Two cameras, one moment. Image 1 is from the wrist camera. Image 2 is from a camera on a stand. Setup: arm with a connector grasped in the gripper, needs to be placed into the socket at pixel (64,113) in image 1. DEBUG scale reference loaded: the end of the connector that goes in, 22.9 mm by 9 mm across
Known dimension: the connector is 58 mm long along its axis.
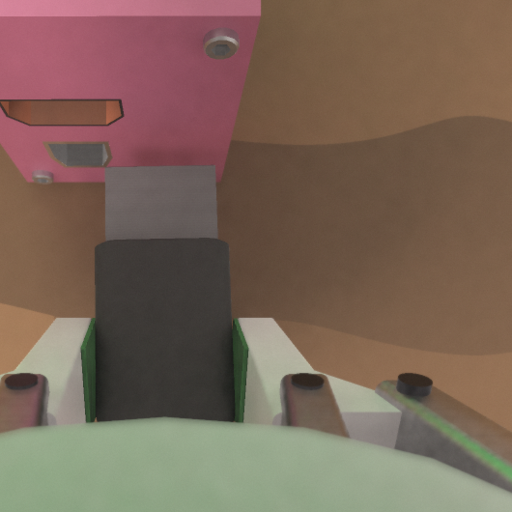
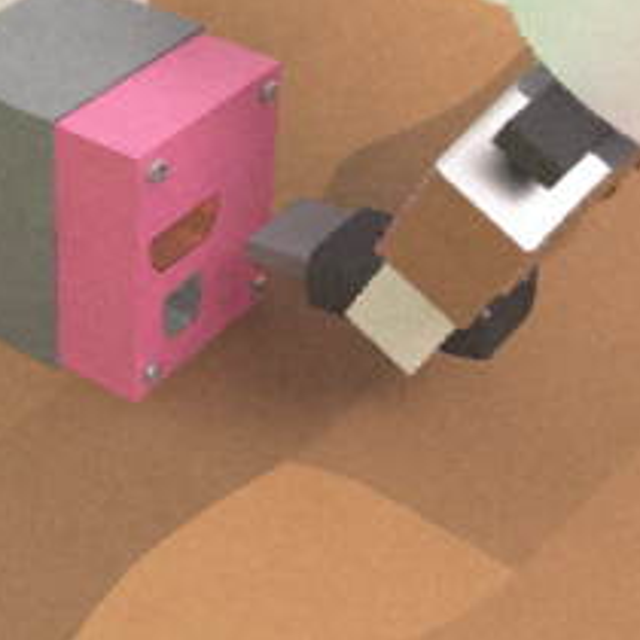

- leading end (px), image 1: (160, 175)
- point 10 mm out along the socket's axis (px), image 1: (63, 161)
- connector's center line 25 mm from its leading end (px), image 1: (162, 288)
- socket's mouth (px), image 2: (184, 235)
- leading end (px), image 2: (273, 234)
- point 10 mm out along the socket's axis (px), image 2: (221, 252)
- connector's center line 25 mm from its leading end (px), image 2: (370, 265)
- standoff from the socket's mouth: 1.1 cm
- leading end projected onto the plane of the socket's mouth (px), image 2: (234, 217)
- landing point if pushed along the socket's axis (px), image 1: (160, 126)

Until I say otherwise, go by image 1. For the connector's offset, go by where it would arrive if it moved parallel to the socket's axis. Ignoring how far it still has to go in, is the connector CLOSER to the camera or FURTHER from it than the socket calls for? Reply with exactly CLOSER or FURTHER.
FURTHER

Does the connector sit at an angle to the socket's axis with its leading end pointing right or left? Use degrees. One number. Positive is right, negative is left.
-0.9

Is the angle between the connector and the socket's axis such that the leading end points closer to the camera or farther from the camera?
farther

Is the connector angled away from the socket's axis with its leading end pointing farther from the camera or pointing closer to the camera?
farther

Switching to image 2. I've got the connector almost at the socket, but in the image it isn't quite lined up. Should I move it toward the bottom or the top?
bottom

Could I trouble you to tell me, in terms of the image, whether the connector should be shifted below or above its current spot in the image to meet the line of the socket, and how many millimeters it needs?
Below, 8 mm
